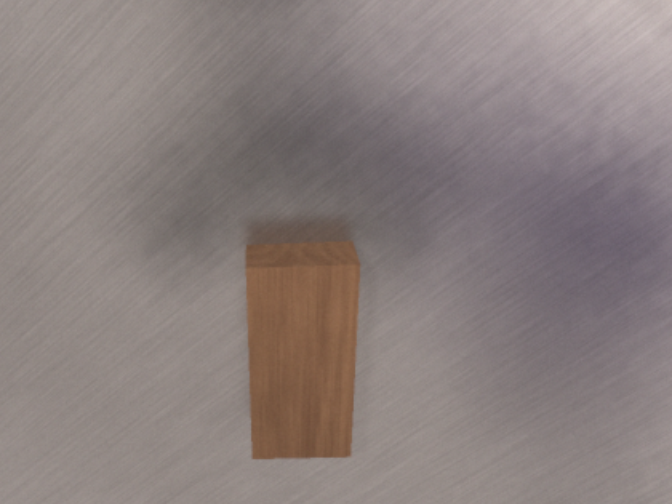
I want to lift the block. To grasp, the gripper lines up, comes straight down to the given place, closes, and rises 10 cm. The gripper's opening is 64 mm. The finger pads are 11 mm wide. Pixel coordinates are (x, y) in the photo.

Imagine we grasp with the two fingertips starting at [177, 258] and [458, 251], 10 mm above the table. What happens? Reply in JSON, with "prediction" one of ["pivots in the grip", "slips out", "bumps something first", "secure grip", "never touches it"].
{"prediction": "secure grip"}
